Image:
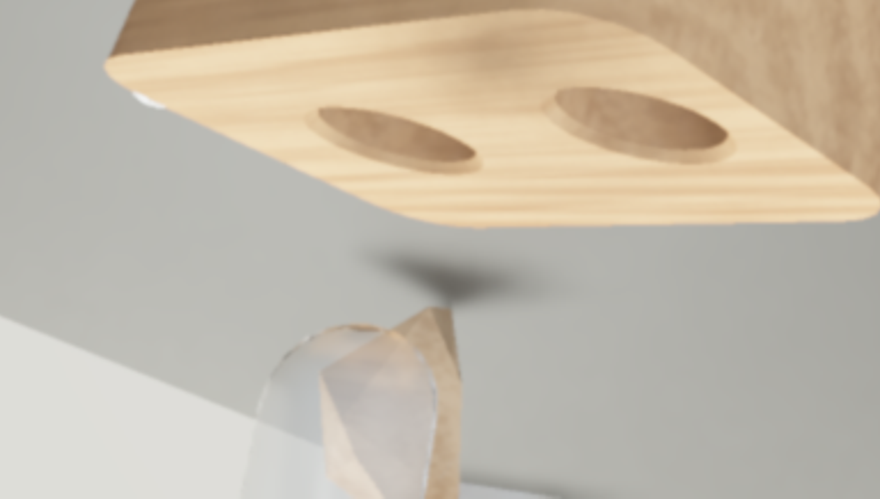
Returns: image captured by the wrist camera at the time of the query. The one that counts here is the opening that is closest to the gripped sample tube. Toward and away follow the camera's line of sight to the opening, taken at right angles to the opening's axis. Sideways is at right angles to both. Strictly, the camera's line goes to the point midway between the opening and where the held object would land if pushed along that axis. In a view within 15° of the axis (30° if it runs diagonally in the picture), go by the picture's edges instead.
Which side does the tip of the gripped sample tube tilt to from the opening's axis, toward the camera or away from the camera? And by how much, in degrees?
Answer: away, 5 deg
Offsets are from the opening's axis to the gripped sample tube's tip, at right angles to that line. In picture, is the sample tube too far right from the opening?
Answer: Yes
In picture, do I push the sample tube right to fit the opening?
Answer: No
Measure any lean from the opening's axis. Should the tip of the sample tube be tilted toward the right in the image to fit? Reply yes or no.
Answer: yes
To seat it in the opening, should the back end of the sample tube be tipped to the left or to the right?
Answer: left
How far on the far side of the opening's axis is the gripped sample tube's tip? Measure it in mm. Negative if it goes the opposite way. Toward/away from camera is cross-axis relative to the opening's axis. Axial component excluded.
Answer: -4
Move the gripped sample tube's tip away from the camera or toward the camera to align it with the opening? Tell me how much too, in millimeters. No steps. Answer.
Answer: away, 4 mm
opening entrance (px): (395, 142)
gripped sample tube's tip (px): (364, 328)
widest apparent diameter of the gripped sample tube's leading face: 34 px
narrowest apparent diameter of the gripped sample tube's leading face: 8 px
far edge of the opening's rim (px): (388, 162)
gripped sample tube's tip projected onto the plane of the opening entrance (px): (428, 139)
